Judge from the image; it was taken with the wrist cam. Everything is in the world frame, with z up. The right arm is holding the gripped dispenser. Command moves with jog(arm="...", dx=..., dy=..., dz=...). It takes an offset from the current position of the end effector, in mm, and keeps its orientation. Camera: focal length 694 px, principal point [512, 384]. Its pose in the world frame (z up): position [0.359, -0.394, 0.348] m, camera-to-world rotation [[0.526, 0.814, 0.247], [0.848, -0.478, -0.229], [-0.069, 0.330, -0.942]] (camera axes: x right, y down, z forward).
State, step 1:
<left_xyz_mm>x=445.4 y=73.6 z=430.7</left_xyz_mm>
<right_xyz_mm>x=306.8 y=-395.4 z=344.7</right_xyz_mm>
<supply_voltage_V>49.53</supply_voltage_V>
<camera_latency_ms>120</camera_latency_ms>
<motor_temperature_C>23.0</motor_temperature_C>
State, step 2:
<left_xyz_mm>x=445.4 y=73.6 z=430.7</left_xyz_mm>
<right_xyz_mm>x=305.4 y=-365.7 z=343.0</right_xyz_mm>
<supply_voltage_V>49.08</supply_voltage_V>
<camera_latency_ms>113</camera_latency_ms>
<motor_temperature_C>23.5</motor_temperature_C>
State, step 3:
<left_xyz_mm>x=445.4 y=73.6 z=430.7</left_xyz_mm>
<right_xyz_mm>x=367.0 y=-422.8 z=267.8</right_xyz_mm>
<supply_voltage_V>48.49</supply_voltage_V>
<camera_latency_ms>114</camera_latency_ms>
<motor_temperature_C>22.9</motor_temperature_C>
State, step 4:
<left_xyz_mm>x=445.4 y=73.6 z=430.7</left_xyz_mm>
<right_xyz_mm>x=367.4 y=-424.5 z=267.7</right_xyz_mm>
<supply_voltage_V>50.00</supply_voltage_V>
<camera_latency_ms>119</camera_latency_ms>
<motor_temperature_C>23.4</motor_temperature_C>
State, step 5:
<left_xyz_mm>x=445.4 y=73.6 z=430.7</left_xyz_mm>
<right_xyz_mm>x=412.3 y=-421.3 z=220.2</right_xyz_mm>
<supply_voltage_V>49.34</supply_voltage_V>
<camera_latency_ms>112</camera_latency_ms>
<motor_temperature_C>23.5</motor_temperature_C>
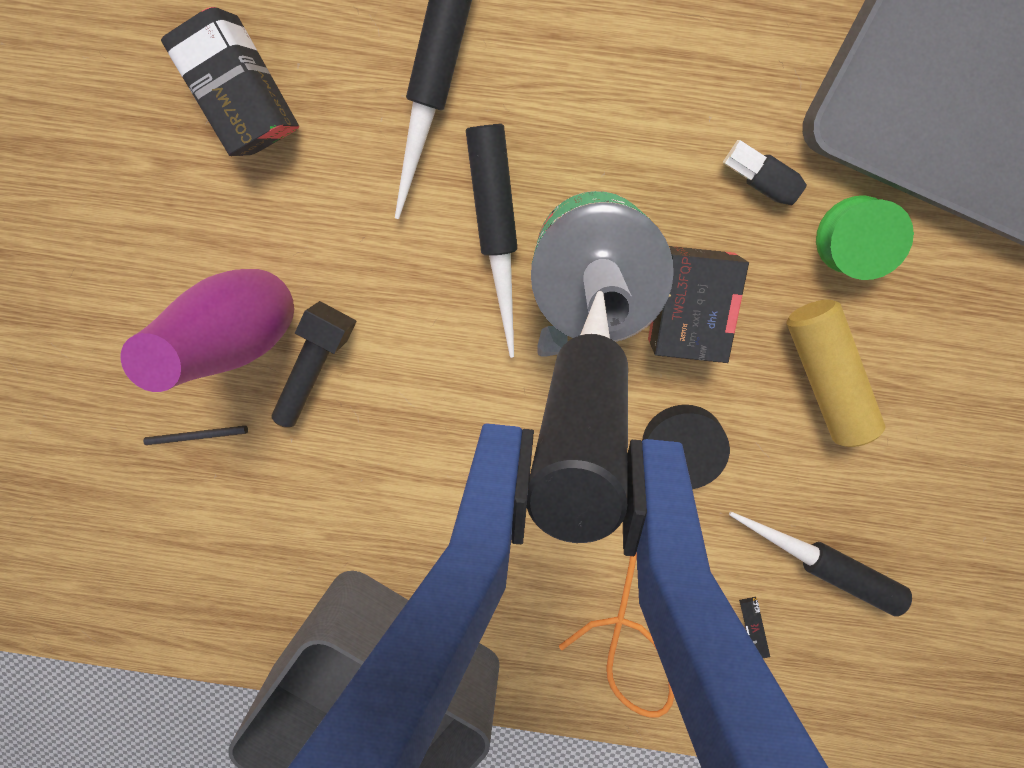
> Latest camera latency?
112 ms
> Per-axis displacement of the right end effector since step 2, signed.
x=106.9 y=-55.6 z=-122.8
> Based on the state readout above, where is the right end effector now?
x=412.3 y=-421.3 z=220.2
